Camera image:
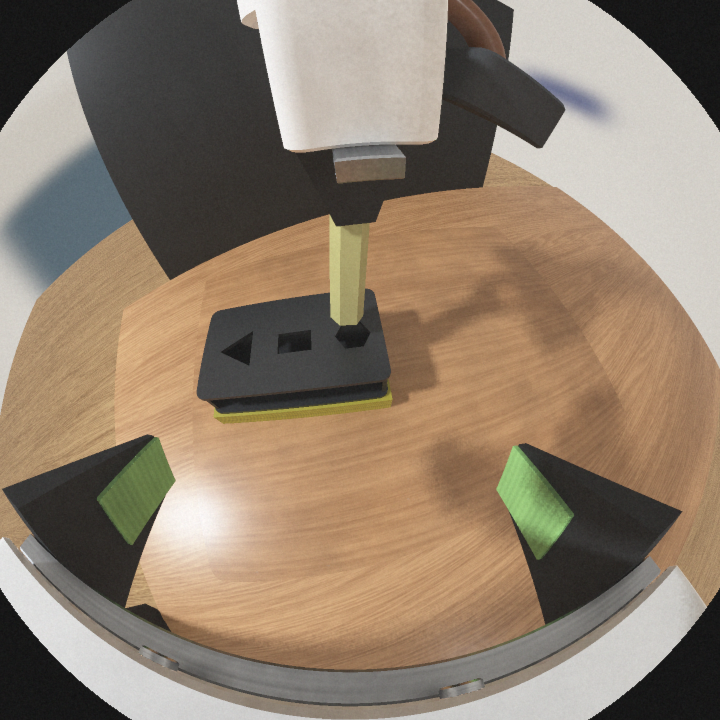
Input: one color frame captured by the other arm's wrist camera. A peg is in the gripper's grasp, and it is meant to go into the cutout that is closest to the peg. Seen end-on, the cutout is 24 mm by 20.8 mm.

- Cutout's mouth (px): [352, 334]
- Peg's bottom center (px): [346, 316]
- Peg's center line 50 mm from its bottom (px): [349, 241]
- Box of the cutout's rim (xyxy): [335, 321, 369, 348]
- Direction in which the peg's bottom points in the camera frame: [-0.05, 0.69, 0.72]
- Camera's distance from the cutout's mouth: 17.7 cm
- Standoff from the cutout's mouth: 14 mm
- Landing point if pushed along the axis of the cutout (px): [348, 329]
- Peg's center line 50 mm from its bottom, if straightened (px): [340, 252]
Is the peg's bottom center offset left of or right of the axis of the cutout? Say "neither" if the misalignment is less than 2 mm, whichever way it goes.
Left
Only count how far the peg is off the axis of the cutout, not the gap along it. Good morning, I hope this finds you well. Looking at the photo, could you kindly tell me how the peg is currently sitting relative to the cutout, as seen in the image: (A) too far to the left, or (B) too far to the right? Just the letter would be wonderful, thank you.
A
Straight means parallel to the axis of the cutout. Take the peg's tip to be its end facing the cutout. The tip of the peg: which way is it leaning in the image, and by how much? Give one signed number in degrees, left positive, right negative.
5.4°
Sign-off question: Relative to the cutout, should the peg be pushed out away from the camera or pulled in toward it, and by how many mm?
In toward the camera, 5 mm
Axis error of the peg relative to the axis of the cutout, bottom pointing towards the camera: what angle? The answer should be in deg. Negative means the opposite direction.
13.7
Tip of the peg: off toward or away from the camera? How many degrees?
Toward, 13.7°
